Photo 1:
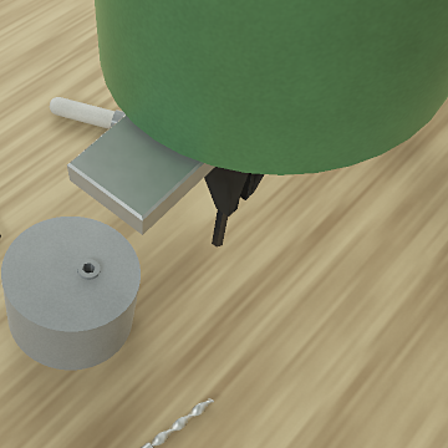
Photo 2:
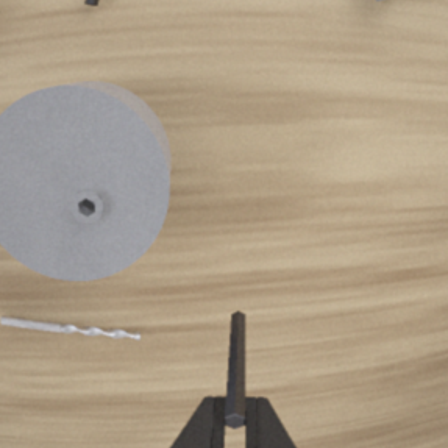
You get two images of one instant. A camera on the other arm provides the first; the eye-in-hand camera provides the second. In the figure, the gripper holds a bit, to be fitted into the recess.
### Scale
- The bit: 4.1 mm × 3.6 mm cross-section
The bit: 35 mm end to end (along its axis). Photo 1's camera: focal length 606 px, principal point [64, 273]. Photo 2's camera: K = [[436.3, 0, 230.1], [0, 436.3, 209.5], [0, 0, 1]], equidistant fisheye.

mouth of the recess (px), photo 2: [86, 207]
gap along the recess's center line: 8.1 mm
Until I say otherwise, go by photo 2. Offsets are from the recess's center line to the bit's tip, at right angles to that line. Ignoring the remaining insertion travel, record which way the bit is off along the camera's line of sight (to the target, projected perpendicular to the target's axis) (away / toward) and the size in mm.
Away, 22.5 mm
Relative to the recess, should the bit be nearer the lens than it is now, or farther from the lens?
Nearer
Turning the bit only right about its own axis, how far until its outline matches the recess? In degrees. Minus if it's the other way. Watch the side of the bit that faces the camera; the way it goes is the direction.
2.5
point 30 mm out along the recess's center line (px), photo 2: [54, 263]
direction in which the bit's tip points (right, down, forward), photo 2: [0.03, -0.30, 0.95]
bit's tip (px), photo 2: [238, 317]
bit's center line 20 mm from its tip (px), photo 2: [236, 369]
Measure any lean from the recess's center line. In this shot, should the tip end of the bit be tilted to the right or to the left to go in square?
It should be tilted to the left.
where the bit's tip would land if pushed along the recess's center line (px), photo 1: [212, 256]
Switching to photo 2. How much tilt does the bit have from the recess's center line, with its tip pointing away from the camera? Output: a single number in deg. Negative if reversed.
0.0
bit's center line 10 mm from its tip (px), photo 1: [220, 226]
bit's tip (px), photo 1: [217, 242]
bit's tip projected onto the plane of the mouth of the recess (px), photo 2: [234, 300]
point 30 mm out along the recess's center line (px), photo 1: [92, 211]
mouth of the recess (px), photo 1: [88, 268]
